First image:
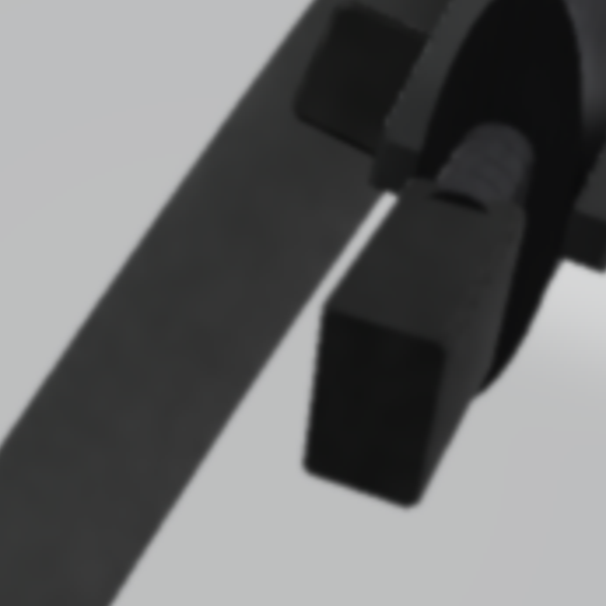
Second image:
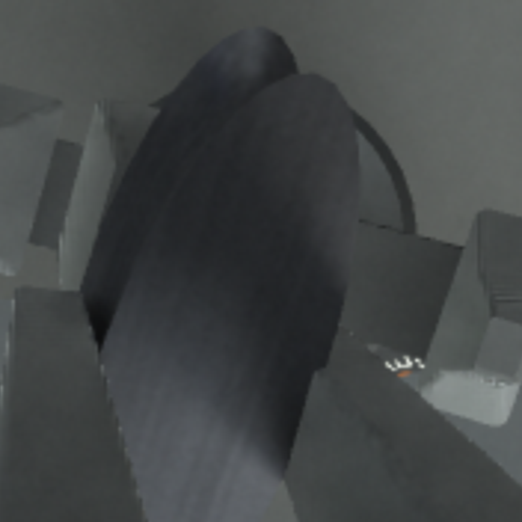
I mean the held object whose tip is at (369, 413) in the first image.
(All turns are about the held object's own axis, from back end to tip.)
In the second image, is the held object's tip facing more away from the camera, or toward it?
Away

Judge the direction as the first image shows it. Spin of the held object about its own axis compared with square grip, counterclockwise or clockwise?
Counterclockwise
